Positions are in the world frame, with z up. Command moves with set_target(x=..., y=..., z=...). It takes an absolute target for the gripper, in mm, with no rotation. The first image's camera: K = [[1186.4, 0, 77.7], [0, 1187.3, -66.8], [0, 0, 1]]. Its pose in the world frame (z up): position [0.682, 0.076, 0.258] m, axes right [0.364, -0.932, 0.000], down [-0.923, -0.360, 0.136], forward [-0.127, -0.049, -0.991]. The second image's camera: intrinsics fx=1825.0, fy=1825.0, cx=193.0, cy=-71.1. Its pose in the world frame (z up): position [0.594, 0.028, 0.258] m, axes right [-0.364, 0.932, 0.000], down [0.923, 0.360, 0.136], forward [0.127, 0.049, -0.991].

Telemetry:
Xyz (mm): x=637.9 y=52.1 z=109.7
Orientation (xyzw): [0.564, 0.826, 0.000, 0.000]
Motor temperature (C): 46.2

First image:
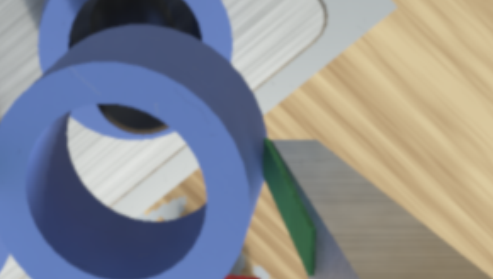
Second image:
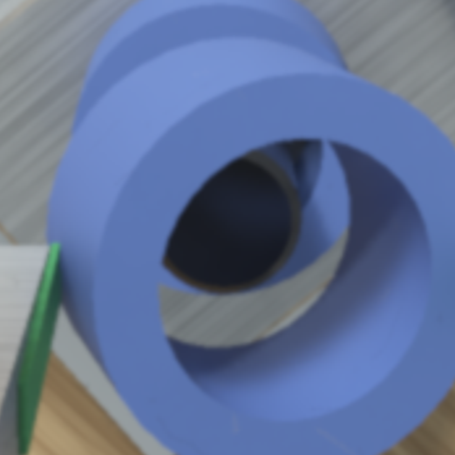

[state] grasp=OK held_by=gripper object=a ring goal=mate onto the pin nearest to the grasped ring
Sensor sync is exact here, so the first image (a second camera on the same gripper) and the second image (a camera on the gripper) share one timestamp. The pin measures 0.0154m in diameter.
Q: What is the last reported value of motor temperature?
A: 46.2 C
